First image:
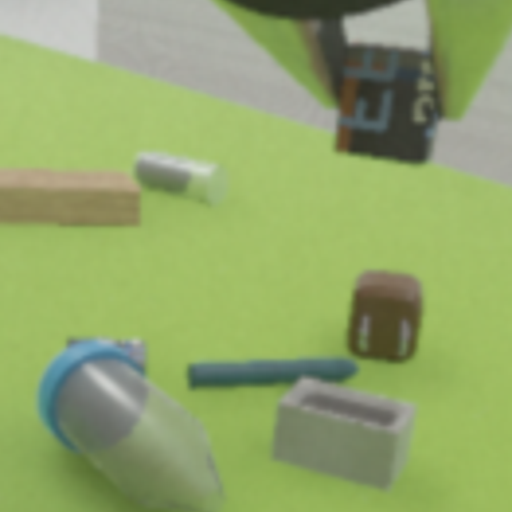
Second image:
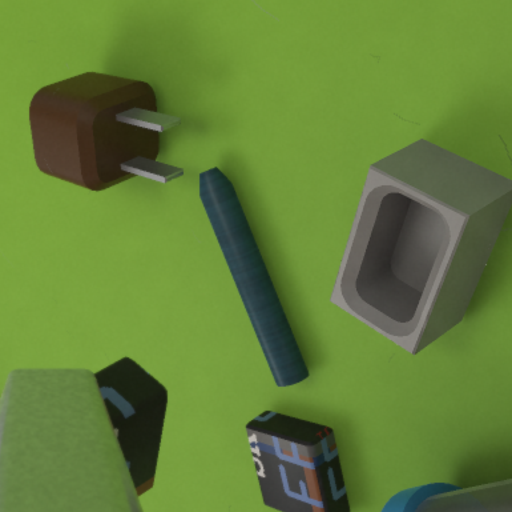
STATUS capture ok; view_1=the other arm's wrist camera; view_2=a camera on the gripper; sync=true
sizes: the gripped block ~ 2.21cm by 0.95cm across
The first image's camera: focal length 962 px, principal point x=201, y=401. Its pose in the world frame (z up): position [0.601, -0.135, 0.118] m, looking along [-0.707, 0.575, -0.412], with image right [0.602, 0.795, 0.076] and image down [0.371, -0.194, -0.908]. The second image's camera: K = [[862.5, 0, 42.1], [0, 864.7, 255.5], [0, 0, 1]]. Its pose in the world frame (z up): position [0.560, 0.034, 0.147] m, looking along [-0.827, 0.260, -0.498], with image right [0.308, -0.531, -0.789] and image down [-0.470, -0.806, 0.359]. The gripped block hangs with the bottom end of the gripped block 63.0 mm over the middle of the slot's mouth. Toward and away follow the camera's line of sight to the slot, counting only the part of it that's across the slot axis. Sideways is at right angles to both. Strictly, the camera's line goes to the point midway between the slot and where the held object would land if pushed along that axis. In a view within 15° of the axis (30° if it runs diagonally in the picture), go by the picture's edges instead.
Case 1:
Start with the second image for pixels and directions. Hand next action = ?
It's lined up and straight, so push it straight in.

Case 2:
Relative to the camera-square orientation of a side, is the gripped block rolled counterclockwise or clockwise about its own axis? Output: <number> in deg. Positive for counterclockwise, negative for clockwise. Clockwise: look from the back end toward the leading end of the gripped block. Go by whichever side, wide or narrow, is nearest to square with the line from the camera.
+31
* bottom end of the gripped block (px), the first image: x=381, y=157
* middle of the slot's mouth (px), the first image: x=348, y=403
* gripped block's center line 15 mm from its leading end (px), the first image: x=392, y=91
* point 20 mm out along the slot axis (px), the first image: x=359, y=331
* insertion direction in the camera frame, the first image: [-0.08, 0.91, 0.41]
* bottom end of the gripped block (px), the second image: x=141, y=422
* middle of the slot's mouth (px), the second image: x=391, y=263
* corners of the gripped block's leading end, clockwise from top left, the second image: x=129, y=356, x=168, y=389, x=152, y=484, x=117, y=450
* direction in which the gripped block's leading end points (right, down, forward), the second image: [0.79, -0.35, 0.50]
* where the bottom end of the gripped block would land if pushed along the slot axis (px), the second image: x=390, y=267
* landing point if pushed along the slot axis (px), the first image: x=344, y=402
